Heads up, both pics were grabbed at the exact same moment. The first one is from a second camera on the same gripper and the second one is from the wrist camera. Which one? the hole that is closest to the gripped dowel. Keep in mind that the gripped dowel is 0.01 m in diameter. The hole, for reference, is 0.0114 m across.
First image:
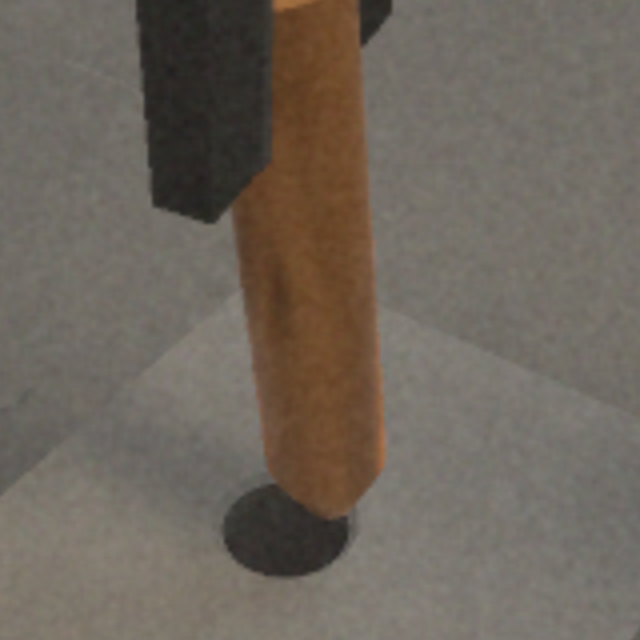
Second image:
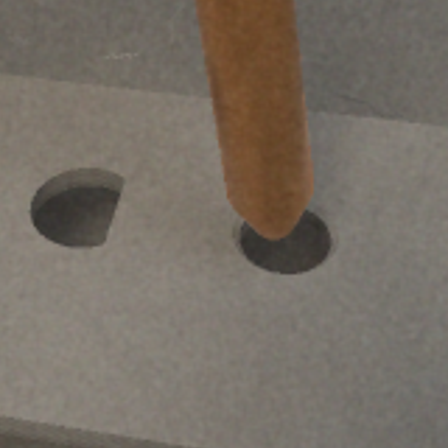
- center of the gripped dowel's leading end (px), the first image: (330, 496)
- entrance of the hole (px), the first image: (285, 521)
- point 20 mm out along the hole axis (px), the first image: (278, 353)
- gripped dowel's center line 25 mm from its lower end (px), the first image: (309, 293)
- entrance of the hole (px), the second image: (285, 233)
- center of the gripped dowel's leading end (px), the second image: (275, 224)
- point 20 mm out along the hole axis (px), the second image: (293, 111)
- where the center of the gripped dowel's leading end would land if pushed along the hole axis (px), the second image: (272, 267)
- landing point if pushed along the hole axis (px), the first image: (331, 555)
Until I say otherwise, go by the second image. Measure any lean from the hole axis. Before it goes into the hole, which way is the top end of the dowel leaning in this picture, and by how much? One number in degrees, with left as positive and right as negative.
8°
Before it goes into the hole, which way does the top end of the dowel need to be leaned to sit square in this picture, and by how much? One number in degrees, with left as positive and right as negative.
-8°
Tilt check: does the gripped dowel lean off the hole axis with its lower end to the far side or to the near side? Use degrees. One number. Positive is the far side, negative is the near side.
1
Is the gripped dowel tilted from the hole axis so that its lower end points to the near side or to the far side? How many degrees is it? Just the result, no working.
1° to the far side
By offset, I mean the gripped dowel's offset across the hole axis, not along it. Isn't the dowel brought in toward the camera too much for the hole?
Yes
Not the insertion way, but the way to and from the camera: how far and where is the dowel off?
5 mm too close to the camera
